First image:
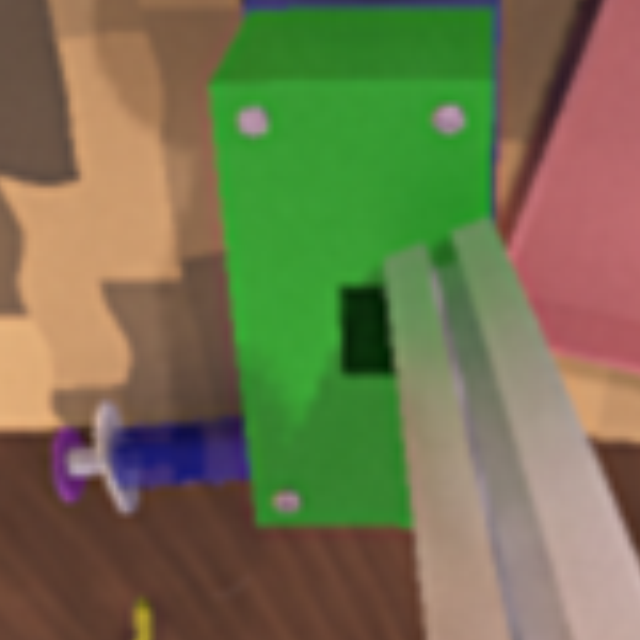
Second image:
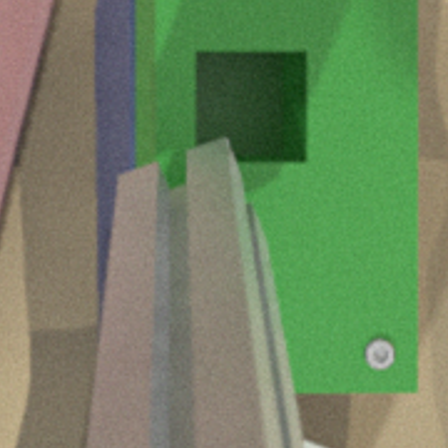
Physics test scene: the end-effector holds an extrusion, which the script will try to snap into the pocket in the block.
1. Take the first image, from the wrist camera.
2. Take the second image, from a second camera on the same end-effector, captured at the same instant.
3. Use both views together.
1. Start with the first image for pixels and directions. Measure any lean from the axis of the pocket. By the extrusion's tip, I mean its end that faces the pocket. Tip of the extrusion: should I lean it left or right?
Right.
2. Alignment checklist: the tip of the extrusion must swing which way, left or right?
right
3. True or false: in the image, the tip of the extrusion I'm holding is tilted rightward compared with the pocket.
False
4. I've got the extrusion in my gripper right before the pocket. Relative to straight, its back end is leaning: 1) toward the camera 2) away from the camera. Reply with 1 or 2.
1
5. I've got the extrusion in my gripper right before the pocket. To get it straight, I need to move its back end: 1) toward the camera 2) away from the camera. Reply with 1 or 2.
2
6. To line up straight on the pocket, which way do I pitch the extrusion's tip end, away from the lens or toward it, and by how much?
Toward the lens, 13°
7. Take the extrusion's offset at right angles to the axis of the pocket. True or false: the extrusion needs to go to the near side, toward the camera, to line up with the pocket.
False
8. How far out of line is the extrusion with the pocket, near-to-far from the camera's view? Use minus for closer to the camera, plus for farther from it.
-13.9 mm
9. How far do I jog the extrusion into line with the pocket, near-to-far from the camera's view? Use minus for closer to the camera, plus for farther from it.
+13.9 mm
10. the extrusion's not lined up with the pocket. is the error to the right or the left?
to the right
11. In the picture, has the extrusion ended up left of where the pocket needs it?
No
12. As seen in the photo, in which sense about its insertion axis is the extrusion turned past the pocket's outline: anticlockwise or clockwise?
anticlockwise
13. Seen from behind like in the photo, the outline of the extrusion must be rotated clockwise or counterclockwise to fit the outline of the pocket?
clockwise
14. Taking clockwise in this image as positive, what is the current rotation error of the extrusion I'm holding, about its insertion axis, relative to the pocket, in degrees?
-22°
